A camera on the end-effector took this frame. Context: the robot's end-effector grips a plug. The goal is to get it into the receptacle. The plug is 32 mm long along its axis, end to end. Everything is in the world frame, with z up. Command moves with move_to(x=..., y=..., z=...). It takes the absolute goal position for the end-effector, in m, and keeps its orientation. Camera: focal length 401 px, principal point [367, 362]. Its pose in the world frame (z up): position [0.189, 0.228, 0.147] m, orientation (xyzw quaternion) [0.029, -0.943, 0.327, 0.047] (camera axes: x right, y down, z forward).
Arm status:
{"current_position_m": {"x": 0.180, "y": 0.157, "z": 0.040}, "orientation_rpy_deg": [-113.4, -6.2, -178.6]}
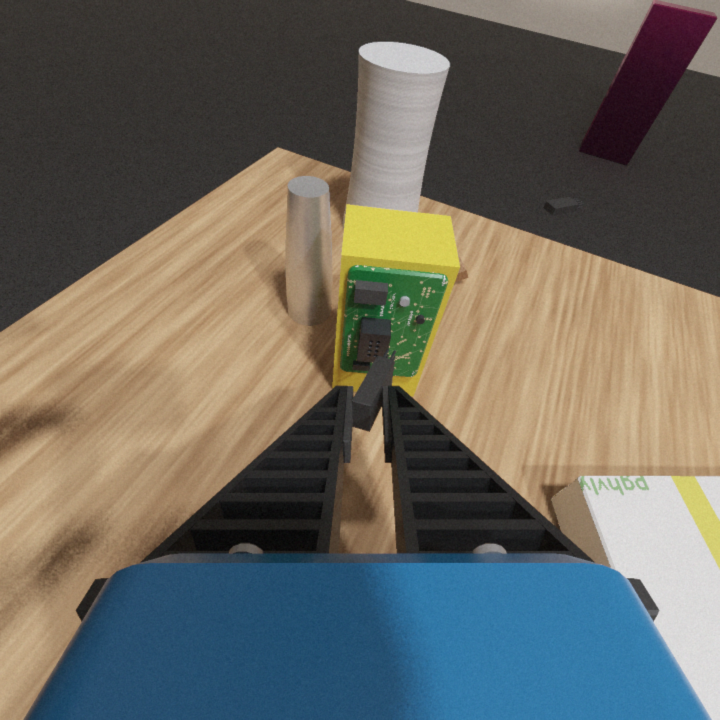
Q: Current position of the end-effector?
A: {"x": 0.180, "y": 0.157, "z": 0.040}
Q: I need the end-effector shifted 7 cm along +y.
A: move_to(x=0.180, y=0.227, z=0.040)
